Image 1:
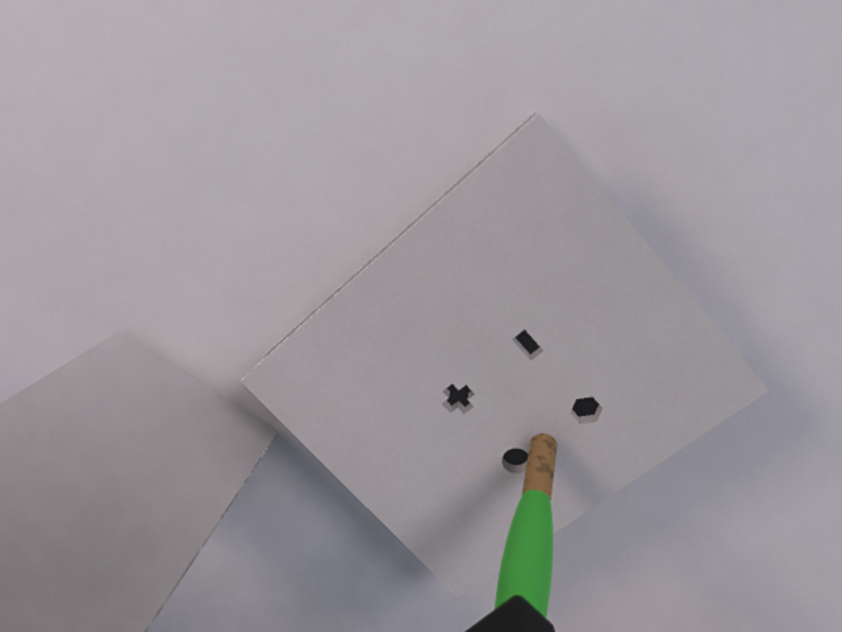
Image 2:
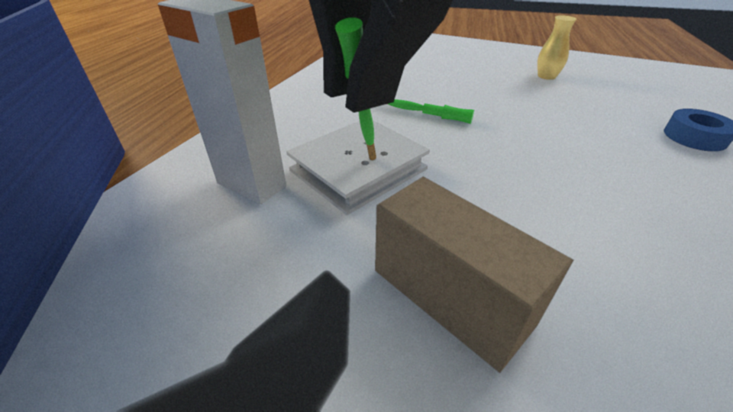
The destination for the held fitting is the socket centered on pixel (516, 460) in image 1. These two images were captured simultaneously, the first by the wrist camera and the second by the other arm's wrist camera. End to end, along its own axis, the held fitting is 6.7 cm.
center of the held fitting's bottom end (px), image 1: (543, 443)
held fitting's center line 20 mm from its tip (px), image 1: (527, 560)
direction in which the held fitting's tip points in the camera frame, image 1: [0.24, -0.54, 0.81]
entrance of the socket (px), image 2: (365, 162)
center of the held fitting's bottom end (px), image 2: (372, 157)
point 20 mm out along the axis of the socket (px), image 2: (365, 125)
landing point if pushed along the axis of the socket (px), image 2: (372, 159)
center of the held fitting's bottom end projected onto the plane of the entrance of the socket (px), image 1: (543, 440)

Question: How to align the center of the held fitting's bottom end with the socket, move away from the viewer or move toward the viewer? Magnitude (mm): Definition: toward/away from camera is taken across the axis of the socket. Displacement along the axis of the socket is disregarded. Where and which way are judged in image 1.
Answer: away, 3.1 mm

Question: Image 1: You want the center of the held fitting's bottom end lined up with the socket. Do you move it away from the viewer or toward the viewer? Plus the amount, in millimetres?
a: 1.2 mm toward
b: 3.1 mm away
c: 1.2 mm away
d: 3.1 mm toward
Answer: b

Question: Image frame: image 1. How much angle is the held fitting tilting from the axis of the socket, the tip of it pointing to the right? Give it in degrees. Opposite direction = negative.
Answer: 9

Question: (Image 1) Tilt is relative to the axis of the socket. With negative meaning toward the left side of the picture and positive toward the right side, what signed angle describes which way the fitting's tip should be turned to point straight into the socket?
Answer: -9°

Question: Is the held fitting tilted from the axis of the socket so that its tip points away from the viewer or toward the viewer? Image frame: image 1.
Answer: toward

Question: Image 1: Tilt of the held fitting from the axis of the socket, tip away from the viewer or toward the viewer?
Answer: toward

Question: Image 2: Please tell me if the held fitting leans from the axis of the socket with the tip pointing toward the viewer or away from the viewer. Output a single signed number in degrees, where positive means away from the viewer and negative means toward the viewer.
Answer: 15

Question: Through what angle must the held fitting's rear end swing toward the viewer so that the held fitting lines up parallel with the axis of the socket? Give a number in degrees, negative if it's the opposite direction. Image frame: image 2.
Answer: -15
